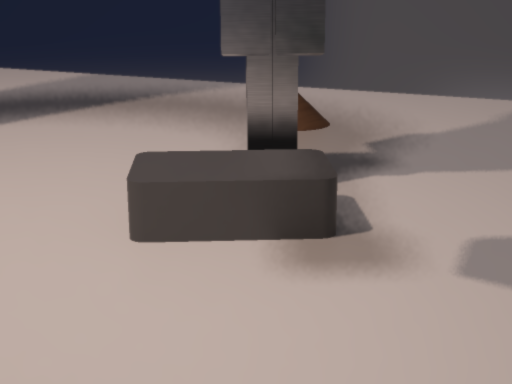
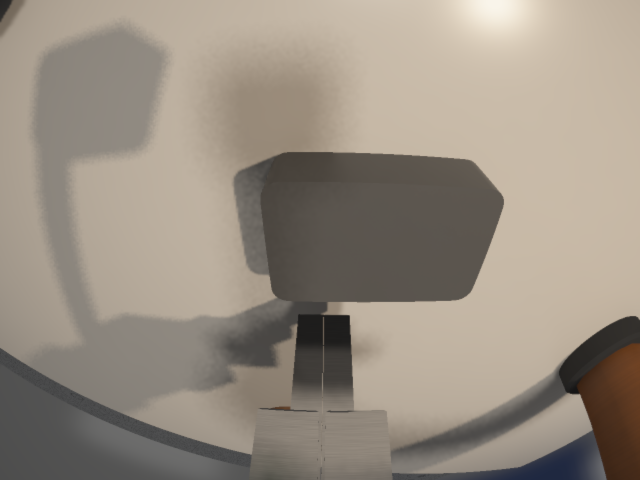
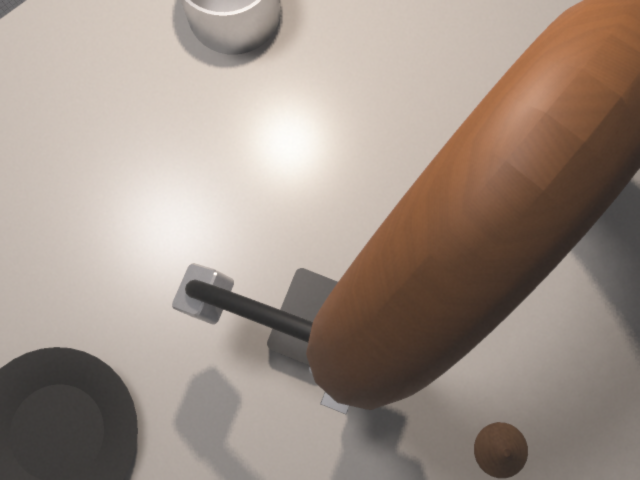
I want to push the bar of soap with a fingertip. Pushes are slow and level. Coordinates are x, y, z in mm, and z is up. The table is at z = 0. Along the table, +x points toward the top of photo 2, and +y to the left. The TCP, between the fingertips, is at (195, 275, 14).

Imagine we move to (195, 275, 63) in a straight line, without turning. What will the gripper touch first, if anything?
Nothing
